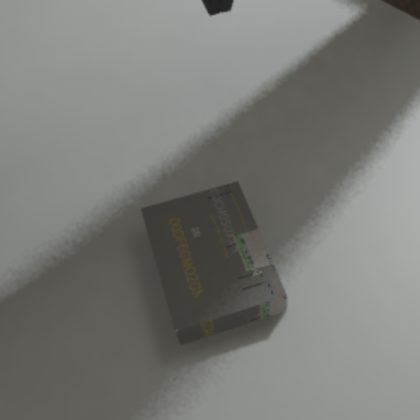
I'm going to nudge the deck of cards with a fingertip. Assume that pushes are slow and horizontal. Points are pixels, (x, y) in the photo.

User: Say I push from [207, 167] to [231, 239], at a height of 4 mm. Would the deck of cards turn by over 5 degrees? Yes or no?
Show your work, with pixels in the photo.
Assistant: In the photo, it goes mostly down.
The center of mass is at [211, 257]. Projected to the push's height, it's at [212, 261].
The push's line passes right of the center of mass.
Pushing down, right of the center of mass, turns it clockwise.
Answer: Yes
